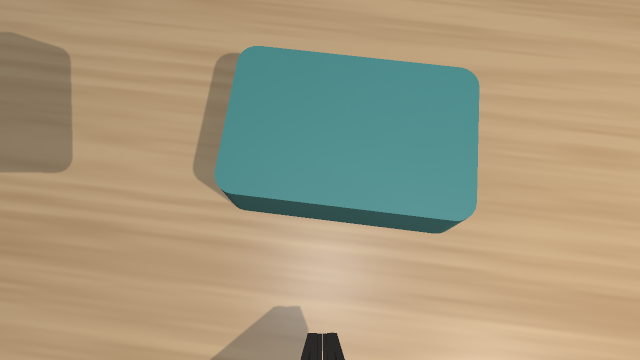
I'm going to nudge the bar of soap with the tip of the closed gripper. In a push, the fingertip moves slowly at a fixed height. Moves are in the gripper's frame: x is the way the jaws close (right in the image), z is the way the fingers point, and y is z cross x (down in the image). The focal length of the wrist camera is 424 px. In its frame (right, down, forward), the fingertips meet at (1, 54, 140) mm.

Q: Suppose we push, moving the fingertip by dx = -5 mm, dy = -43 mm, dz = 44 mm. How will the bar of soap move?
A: It slides, and turns clockwise by about 15° (seen from above).

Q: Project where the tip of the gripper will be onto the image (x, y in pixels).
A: (305, 165)

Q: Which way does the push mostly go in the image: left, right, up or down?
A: up

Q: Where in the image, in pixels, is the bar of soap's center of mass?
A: (348, 141)

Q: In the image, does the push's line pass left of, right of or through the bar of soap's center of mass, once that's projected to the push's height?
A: Left of it
